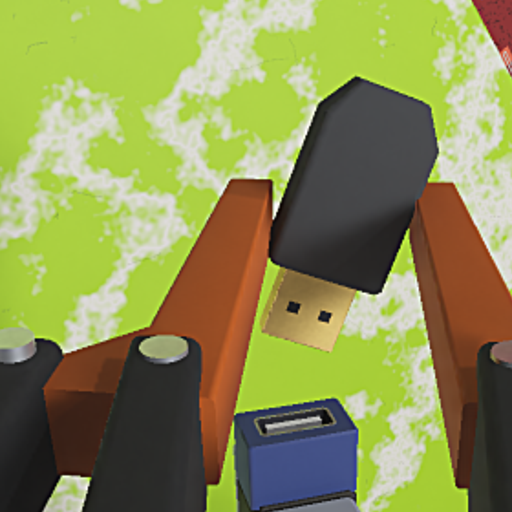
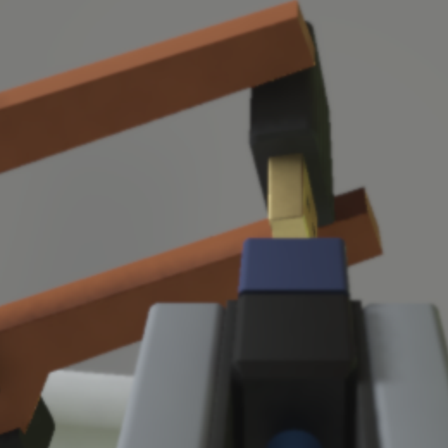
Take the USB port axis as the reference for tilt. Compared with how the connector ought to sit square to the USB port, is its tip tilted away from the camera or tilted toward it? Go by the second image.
Away from the camera
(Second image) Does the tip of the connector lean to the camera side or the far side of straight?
It leans to the far side, by 21°.
